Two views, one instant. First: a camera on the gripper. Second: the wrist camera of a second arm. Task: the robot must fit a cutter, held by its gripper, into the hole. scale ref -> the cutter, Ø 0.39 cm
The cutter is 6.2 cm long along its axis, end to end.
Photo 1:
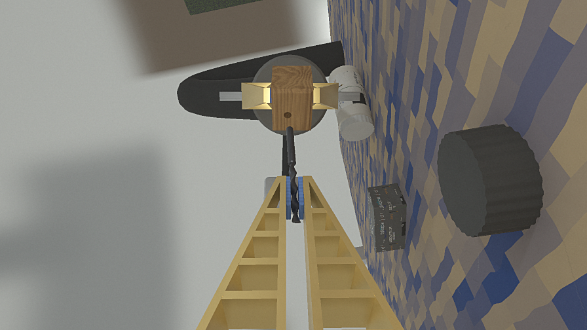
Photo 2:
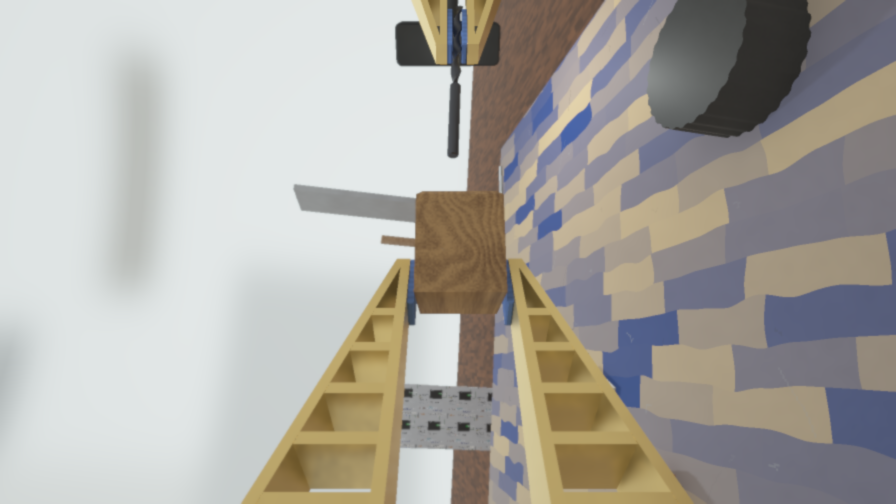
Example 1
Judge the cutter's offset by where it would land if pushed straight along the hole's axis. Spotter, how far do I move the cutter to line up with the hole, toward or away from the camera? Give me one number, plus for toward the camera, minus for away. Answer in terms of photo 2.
+5.7 mm
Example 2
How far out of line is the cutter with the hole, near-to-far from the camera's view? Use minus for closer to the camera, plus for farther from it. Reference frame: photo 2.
+5.7 mm
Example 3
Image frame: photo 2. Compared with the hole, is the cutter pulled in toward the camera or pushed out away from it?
Pushed out
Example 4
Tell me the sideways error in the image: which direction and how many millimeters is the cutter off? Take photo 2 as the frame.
Right, 1.0 mm
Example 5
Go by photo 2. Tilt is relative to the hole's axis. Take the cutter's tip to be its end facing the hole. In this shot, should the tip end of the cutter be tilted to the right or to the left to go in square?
It should be tilted to the right.
